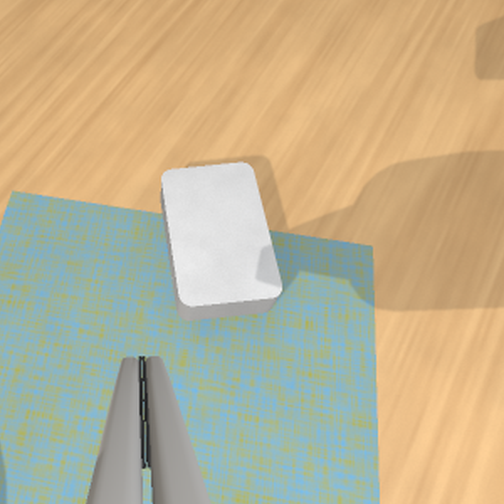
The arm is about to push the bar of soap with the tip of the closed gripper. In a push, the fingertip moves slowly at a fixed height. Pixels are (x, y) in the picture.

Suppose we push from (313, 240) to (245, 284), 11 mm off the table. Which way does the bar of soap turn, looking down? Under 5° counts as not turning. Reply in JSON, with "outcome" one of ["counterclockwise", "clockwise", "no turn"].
{"outcome": "clockwise"}
